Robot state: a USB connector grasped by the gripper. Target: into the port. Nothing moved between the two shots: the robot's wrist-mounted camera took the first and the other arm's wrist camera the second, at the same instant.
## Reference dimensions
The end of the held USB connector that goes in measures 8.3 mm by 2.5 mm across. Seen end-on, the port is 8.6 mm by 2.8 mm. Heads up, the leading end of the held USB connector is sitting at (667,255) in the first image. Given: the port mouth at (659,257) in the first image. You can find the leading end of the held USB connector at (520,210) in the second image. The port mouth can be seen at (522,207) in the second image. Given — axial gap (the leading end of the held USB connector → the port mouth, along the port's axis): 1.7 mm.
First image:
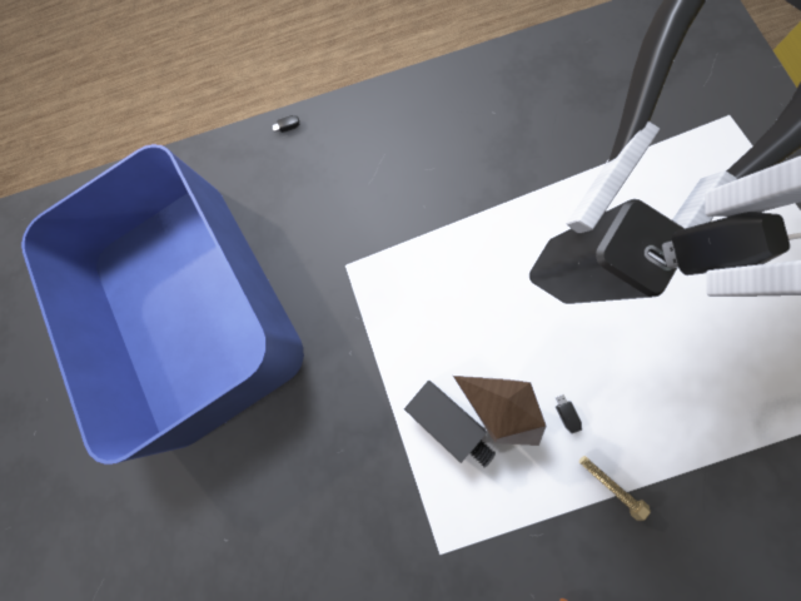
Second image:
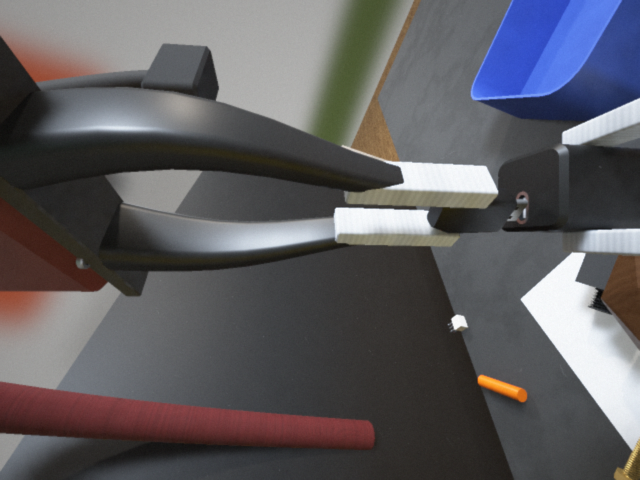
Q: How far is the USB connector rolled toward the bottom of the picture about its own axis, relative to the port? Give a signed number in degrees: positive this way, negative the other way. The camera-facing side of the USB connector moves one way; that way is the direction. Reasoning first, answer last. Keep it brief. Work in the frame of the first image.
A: Across its tip, its midline runs from (664,243) to (670,268)
Matched to the port, that would run from (657,248) to (678,263)
So it's rolled about 44° toward the top of the picture
Answer: -44
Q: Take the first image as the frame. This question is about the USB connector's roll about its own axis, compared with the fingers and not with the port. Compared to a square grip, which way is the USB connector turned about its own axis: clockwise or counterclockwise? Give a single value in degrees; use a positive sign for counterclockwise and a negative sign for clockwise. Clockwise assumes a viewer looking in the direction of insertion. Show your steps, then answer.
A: Across its tip, its midline runs from (664,243) to (670,268)
Square in the fingers, that would run from (667,242) to (668,268)
So it's rolled about 13° counterclockwise
Answer: 13
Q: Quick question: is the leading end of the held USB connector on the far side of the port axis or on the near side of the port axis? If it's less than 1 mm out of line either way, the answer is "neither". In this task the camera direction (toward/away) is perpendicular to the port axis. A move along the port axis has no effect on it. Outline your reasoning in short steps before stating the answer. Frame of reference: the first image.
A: The first image: tip at (667,255), port at (659,257)
The second image: tip at (520,210), port at (522,207)
Let g be the gap along the axis, d the offset away from the first image's camera, and s the offset downward in the first image
s ≈ 0.0 mm
In the first image it looks 2.2 mm out along the axis: 0.63 g + 0.77 d = 2.2
In the second image it looks 0.5 mm out along the axis: 0.72 g - 0.54 d + 0.42 s = 0.5
Solving: g = 1.8 mm, d = 1.4 mm
Answer: far side
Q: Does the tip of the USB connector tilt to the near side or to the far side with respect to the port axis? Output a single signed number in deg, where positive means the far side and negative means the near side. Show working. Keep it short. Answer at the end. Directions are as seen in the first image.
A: Tip at (667,255)
30 mm back along its center line: (775,234)
If it were straight, that would be at (770,232)
The difference has a component of 3.8 px to the far side
At about 4.09 px/mm, that's 3.8 / 4.09 = 0.9 mm
Its tail end leans asin(0.9 / 30) = 2° that way, so its tip points to the near side
Answer: -2
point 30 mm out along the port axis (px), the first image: (757,236)
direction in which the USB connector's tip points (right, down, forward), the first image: [-0.08, 0.04, 1.00]
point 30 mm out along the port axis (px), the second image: (437,206)
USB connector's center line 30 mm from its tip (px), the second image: (434,212)
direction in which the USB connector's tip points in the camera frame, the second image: [0.99, -0.04, 0.16]
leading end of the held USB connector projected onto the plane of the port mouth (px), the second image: (524,210)
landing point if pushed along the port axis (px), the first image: (663,256)
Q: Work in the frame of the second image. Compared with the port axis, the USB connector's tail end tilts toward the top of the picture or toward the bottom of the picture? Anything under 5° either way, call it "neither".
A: neither
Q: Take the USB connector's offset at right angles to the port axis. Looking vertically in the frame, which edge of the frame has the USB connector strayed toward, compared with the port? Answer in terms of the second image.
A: The bottom edge
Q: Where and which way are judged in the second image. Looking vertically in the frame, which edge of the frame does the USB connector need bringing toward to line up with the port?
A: The top edge
